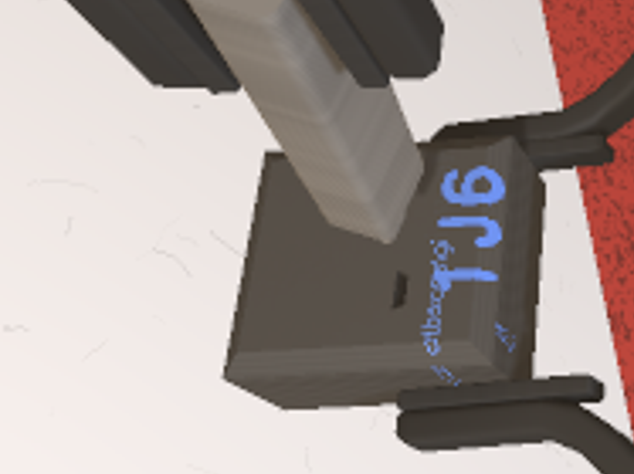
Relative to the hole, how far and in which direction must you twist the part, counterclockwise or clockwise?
Twist it 18° counterclockwise.
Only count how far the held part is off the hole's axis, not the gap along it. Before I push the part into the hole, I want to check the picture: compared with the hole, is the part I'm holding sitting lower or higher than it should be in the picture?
higher
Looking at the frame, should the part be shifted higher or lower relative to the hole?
Lower
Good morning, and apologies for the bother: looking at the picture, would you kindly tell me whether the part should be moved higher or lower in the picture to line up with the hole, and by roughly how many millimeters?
Lower, by 3.1 mm
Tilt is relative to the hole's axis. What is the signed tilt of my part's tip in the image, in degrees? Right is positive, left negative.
-10°
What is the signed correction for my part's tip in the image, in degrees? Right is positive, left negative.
10°
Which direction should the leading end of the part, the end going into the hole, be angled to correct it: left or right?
right
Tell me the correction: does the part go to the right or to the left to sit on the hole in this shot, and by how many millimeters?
To the left, 3.1 millimeters
